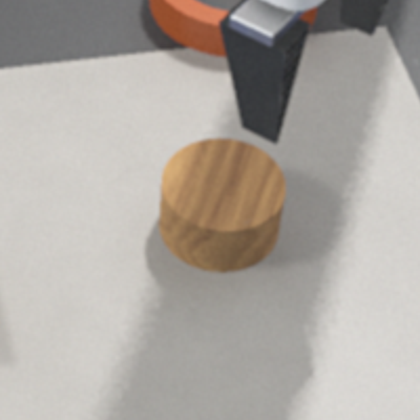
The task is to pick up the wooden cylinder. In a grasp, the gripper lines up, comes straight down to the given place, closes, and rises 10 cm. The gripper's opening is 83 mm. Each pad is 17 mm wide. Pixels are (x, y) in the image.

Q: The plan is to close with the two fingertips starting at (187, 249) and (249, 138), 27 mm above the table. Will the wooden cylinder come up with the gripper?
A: Yes
